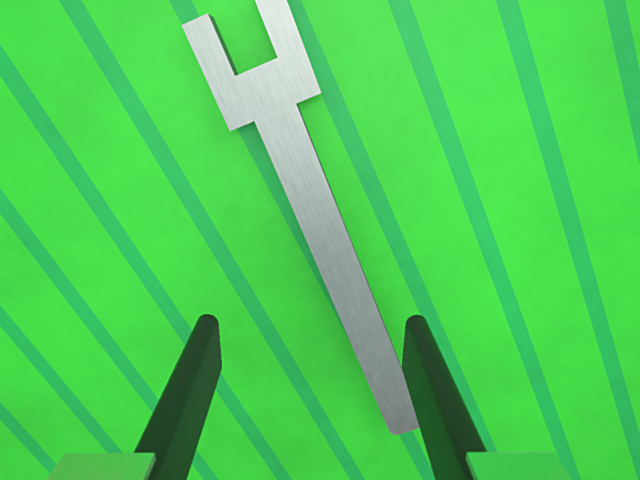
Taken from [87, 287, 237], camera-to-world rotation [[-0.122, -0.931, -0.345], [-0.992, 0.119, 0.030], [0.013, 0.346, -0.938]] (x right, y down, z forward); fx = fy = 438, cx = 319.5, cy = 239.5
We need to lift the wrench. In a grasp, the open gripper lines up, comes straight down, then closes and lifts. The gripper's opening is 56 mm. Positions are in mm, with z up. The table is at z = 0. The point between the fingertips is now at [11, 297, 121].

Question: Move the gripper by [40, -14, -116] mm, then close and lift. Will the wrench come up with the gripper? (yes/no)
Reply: no
